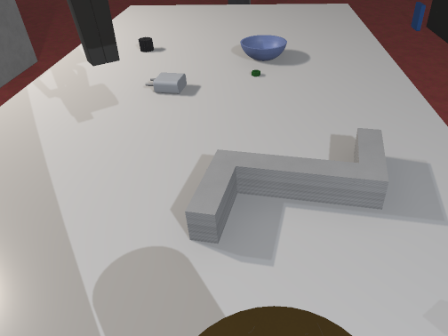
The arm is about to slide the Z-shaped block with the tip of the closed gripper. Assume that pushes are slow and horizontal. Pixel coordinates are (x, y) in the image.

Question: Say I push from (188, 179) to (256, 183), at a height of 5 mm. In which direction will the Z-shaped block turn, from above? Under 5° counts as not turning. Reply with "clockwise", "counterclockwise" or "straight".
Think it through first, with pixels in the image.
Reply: In the image, it goes mostly right.
The center of mass is at (296, 178). Projected to the push's height, it's at (296, 187).
The push's line passes through the center of mass.
Pushing right, through the center of mass, slides it with almost no turn.
Answer: straight
